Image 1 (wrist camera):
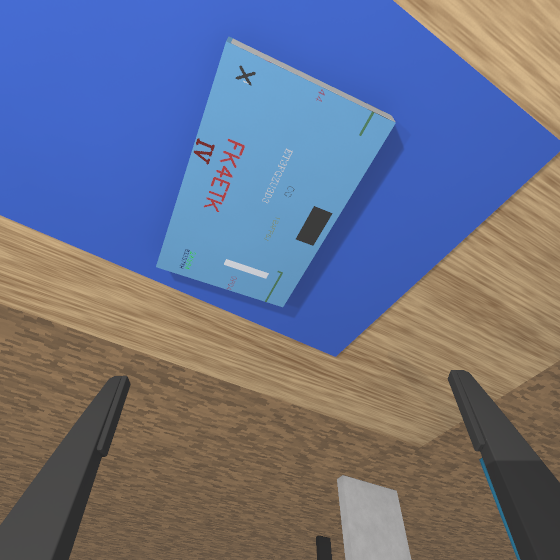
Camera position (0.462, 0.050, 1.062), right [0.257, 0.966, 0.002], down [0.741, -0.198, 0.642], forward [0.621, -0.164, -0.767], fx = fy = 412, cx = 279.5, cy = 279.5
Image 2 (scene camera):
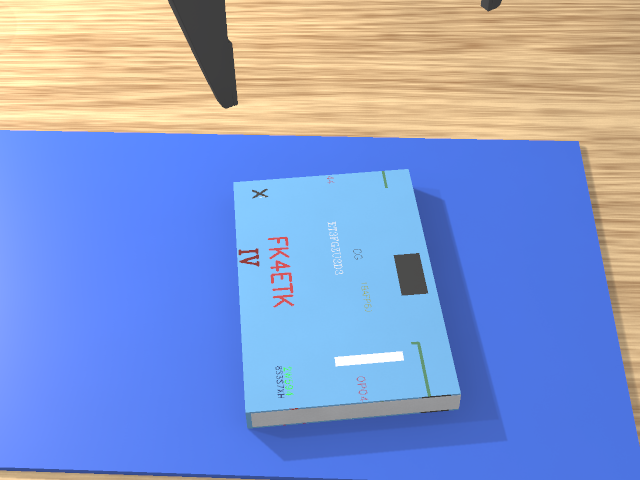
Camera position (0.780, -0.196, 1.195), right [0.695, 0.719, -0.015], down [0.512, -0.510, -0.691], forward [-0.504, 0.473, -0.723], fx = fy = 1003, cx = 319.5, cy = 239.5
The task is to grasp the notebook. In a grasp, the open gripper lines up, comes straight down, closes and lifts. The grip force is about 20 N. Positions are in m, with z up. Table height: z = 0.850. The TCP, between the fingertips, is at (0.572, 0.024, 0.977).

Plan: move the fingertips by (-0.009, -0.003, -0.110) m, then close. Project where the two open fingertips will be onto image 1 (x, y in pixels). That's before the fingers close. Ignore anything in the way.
(174, 198) and (376, 193)

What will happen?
The fingers miss it, and close on air.

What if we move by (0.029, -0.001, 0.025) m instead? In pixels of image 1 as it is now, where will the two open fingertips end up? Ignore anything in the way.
(148, 492) and (470, 488)

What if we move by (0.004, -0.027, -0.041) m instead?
(102, 316) and (352, 311)

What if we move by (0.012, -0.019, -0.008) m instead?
(105, 387) and (390, 382)

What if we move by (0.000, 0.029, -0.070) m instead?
(229, 242) and (465, 237)

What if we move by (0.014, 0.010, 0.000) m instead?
(174, 397) and (478, 392)

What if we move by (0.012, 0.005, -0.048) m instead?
(183, 302) and (426, 297)

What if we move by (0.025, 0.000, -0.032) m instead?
(178, 352) and (425, 347)
